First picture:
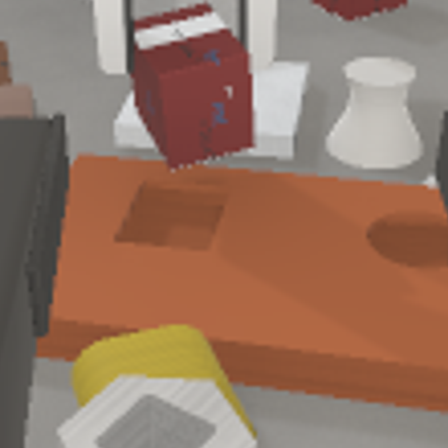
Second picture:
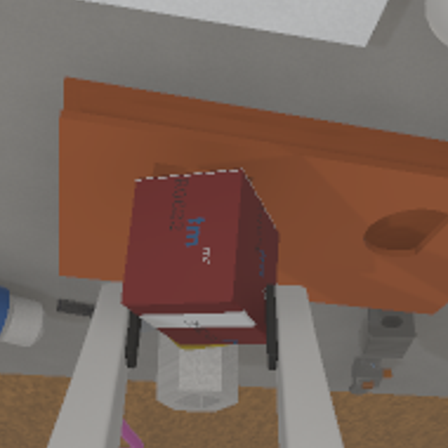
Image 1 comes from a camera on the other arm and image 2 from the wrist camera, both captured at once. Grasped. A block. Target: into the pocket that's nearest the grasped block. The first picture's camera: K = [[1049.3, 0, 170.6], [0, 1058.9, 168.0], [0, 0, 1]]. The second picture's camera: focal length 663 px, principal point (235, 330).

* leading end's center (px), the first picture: (193, 130)
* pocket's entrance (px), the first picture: (174, 213)
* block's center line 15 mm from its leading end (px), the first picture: (188, 75)
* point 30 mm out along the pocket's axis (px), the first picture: (171, 91)
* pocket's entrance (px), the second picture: (193, 205)
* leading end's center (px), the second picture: (212, 206)
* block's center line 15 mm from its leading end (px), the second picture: (206, 277)
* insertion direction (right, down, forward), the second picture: [0.00, -0.92, 0.39]
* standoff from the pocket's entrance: 11.8 mm
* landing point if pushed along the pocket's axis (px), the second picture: (213, 157)
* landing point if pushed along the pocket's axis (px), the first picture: (194, 174)
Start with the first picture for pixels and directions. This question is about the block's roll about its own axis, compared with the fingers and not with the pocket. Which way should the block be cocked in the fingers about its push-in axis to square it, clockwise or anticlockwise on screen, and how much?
clockwise, 19°
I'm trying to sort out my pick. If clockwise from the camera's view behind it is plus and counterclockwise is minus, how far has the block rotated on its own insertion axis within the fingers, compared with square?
-19°
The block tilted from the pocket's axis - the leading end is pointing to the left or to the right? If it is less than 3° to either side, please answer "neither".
right
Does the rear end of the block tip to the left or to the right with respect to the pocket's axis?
left
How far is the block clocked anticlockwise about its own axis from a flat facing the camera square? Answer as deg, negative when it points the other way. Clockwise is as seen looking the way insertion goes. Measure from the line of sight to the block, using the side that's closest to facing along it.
16
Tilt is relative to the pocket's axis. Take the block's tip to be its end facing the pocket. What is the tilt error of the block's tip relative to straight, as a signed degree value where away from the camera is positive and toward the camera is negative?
+7°
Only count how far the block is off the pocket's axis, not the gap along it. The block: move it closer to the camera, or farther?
Closer
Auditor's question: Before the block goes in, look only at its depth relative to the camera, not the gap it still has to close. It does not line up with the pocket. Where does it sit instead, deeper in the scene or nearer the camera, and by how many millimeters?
Deeper in the scene, 17.7 mm
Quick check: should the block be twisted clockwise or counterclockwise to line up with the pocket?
clockwise
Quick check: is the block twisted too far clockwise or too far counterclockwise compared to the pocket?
counterclockwise
